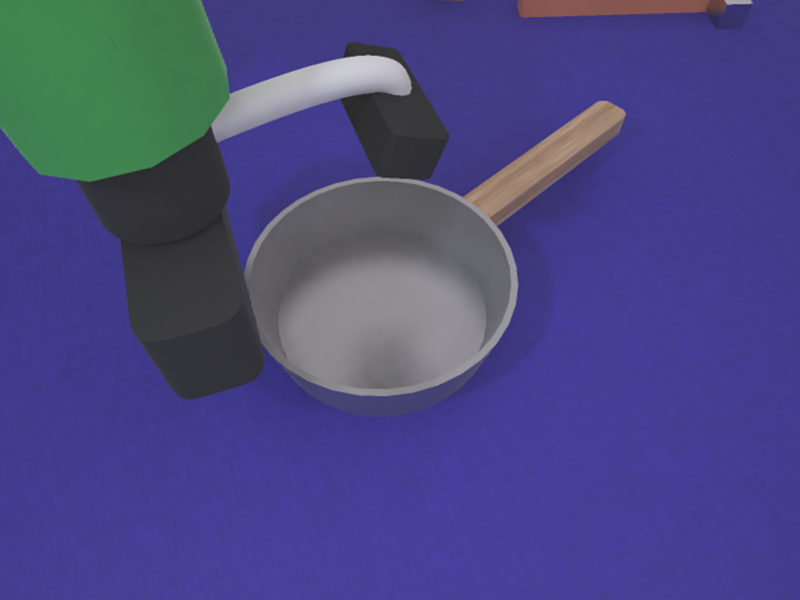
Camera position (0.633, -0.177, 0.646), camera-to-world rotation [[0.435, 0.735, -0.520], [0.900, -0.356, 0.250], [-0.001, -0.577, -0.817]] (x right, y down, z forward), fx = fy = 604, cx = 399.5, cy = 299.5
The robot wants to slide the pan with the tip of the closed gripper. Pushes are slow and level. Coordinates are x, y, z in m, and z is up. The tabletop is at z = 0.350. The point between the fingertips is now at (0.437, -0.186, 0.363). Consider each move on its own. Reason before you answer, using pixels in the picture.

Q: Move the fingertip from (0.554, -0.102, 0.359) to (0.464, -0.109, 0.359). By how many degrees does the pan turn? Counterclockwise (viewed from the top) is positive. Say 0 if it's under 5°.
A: Center of mass: (396, 290)
Path: (469, 467) to (378, 331)
Looking along the push, its line passes 0.021 m left of the center of mass.
Pushing on the left turns it clockwise.
Answer: -13

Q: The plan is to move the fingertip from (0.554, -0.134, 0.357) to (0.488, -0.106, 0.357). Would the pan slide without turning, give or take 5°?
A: Center of mass: (396, 290)
Path: (410, 496) to (402, 363)
Looking along the push, its line passes 0.001 m right of the center of mass.
That leaves almost no lever to turn it.
Answer: Yes.

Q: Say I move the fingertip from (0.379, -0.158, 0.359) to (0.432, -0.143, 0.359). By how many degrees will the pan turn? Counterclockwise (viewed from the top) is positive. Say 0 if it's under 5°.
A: Center of mass: (396, 290)
Path: (248, 255) to (301, 311)
Looking along the push, its line passes 0.048 m right of the center of mass.
Pushing on the right turns it counterclockwise.
Answer: 25
